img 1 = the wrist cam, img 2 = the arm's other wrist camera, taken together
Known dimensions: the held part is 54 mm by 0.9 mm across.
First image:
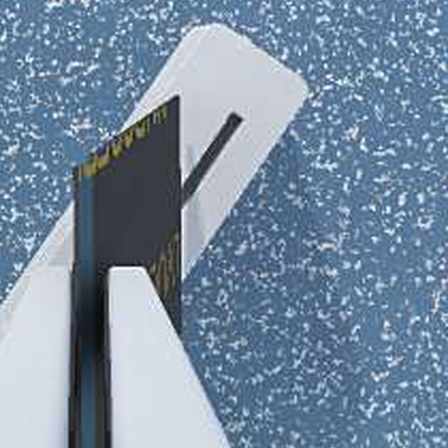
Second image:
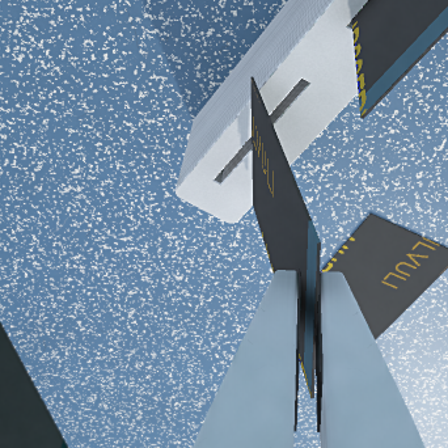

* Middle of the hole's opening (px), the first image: (169, 216)
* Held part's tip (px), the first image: (179, 213)
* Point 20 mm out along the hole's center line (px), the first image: (176, 231)
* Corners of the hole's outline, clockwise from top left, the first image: (232, 111), (244, 119), (106, 322), (94, 314)
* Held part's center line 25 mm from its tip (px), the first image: (157, 240)
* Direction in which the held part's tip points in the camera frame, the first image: [0.26, -0.04, 0.97]
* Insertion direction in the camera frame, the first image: [0.00, 0.04, 1.00]
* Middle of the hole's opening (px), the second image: (259, 134)
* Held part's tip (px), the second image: (253, 144)
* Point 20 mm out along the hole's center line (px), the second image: (254, 169)
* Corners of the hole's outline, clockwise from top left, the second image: (301, 78), (309, 83), (220, 184), (213, 180)
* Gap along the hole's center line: 0.40 cm
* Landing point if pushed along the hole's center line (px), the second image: (253, 137)
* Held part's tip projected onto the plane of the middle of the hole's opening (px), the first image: (177, 210)

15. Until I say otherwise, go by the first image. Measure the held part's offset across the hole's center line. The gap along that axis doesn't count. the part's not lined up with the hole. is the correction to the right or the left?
to the left

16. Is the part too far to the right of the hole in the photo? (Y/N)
Y

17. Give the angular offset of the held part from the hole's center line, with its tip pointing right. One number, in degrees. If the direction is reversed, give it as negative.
14.9

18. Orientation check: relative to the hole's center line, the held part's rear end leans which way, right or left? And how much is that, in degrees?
14.9° left

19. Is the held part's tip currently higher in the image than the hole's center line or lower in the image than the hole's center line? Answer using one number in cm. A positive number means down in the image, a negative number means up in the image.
-0.15

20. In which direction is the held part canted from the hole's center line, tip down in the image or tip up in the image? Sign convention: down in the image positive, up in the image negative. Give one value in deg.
-4.7

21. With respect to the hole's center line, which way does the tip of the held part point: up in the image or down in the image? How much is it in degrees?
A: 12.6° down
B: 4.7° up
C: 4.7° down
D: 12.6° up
B

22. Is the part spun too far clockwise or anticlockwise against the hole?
anticlockwise

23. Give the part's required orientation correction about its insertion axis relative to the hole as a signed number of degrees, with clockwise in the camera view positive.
34.5°
